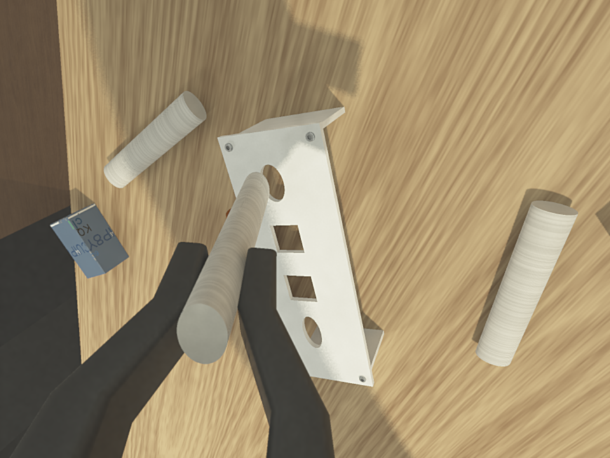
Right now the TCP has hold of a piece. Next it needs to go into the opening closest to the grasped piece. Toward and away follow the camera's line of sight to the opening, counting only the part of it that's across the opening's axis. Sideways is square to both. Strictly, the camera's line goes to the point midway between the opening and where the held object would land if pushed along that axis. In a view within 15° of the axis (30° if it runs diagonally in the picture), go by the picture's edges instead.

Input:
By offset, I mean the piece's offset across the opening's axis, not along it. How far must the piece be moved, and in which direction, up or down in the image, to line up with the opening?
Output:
2.0 mm down
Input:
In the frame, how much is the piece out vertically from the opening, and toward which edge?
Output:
2.0 mm, toward the top edge
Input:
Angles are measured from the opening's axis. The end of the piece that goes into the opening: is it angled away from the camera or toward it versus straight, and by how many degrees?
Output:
Away from the camera, 19°
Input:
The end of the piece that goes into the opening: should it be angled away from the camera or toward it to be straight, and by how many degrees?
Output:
Toward the camera, 19°
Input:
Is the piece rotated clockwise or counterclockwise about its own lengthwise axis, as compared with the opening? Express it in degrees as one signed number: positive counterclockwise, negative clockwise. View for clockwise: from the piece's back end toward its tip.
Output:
-17
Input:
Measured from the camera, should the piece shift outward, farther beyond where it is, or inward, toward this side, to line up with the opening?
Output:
Inward
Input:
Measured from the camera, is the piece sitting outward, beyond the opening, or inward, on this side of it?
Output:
Outward
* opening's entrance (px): (272, 183)
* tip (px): (256, 191)
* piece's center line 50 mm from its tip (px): (238, 239)
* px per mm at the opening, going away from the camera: 1.6
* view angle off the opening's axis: 36°
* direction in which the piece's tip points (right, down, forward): [0.03, -0.44, 0.90]
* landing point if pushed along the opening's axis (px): (266, 183)
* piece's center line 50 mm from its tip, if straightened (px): (193, 240)
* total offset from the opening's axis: 3.5 mm
